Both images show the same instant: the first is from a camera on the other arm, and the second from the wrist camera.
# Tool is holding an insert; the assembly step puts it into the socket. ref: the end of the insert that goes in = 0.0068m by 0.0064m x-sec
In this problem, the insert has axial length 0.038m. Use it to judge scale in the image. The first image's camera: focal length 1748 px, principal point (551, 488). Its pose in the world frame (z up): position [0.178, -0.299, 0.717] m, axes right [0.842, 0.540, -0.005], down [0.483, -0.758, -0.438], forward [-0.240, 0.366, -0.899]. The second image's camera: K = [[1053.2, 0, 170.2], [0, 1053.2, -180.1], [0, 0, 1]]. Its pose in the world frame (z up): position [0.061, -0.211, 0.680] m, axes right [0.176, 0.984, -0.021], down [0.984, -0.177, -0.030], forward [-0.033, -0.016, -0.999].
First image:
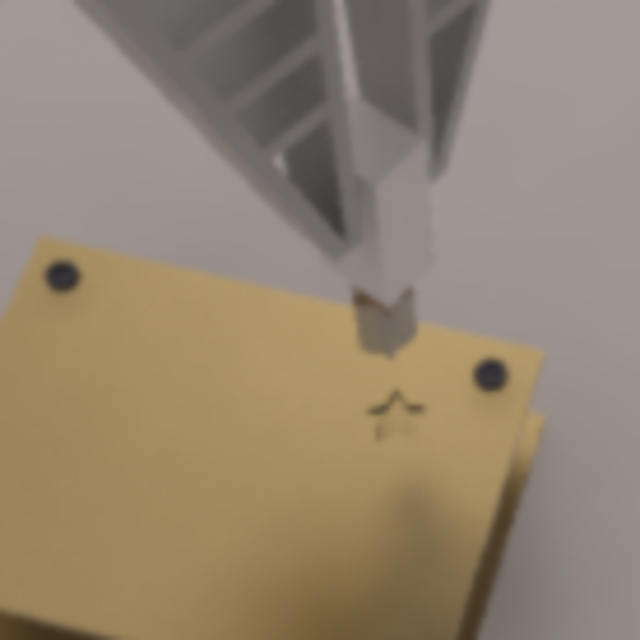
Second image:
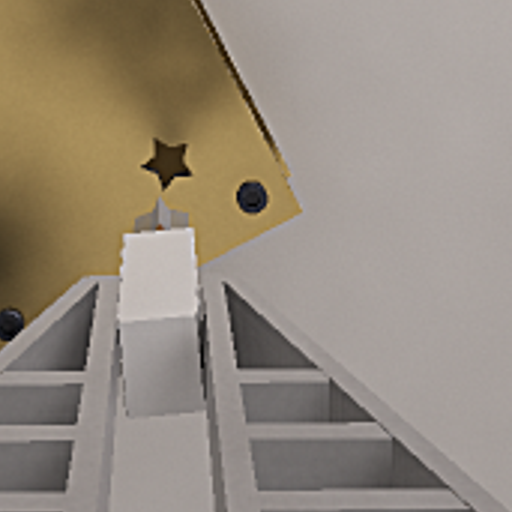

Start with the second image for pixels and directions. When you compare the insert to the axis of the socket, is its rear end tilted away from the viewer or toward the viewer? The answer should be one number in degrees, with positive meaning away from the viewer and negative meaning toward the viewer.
+1
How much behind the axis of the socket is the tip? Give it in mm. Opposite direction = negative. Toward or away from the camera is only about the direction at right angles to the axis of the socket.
+1
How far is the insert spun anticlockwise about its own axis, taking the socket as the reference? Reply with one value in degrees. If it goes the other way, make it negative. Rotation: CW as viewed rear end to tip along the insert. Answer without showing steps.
-22
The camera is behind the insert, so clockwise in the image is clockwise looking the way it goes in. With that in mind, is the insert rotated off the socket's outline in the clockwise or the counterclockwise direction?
It's rotated off in the clockwise direction.
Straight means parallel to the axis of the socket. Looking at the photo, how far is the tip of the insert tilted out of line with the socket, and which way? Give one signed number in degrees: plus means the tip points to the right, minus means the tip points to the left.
-2°
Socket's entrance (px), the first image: (396, 417)
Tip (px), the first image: (387, 345)
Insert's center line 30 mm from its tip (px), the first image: (369, 189)
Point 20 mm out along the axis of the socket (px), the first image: (381, 335)
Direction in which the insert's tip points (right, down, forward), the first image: [-0.02, 0.45, 0.89]
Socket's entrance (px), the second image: (168, 162)
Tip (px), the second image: (162, 217)
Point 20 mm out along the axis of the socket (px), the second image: (164, 209)
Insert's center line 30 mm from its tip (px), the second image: (161, 326)
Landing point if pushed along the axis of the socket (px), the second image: (165, 171)
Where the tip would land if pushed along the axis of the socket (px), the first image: (401, 424)
